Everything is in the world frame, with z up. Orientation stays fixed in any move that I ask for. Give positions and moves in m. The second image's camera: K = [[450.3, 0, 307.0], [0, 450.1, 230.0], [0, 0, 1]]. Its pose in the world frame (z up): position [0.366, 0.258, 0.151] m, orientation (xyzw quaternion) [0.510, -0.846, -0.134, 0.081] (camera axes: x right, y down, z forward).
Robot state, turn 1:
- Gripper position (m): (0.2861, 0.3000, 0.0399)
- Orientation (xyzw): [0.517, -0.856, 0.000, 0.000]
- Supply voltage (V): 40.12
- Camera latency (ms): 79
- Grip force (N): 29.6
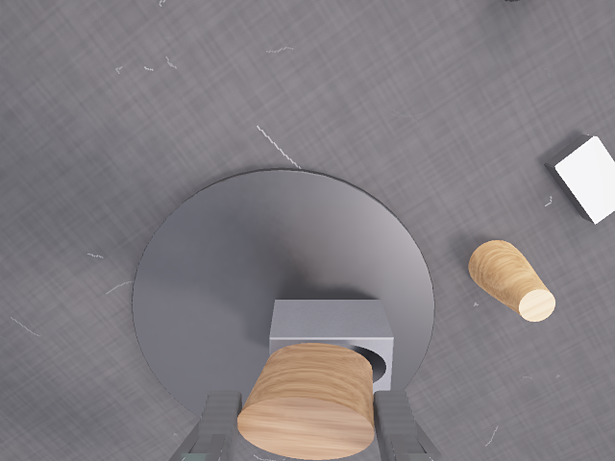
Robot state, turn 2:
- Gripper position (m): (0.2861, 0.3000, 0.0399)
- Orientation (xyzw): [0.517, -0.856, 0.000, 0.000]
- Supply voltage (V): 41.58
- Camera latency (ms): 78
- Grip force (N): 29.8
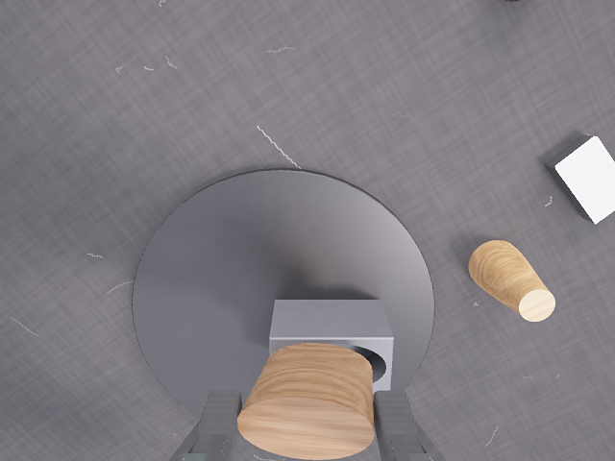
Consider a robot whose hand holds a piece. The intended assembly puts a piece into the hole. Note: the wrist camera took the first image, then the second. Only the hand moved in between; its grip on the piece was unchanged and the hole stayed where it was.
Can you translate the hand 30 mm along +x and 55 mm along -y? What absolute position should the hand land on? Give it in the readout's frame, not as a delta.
(0.3161, 0.2450, 0.0399)
